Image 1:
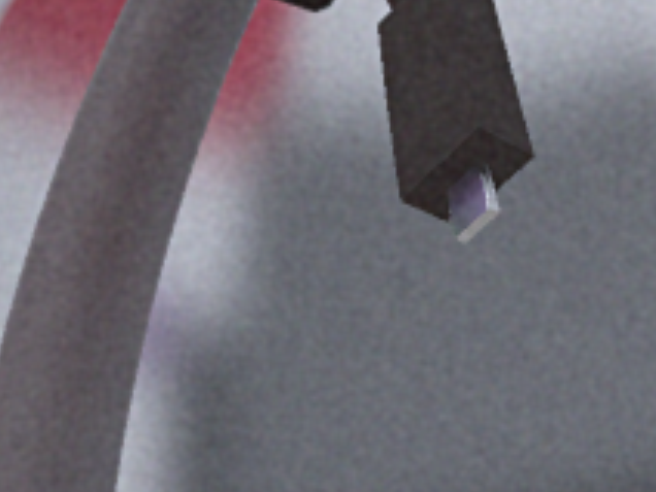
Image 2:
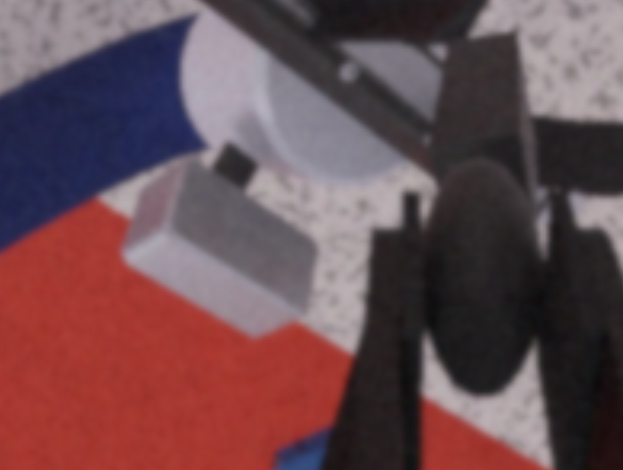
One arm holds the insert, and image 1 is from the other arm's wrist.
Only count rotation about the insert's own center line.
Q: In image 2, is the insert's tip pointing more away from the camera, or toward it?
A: Away
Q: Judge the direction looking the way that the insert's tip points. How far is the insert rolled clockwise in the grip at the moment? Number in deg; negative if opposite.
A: -11
